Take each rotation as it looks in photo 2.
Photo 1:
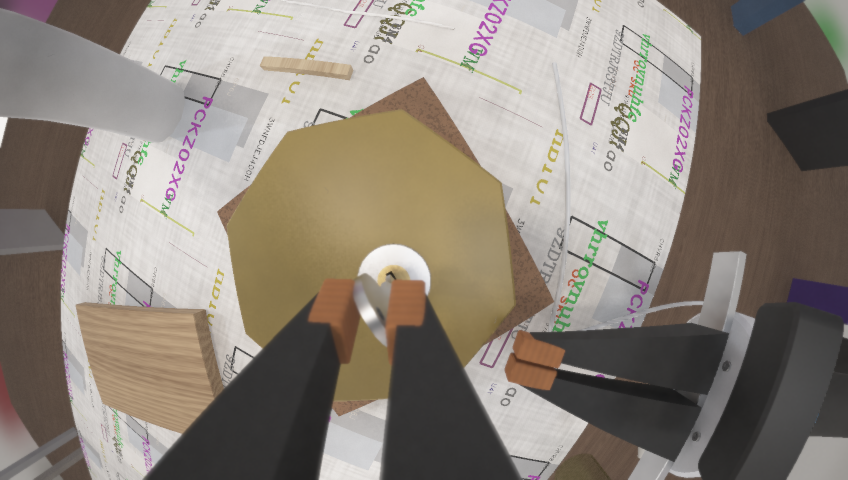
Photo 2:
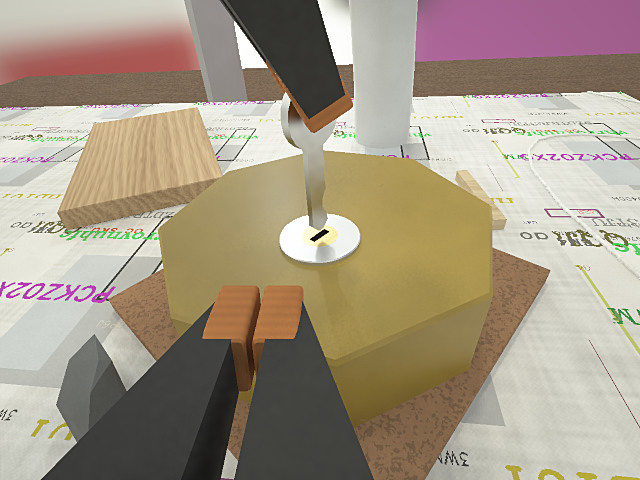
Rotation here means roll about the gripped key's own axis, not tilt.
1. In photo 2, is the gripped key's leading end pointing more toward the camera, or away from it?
away

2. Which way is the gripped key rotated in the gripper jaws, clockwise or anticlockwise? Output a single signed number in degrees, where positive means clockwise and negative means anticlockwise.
-30
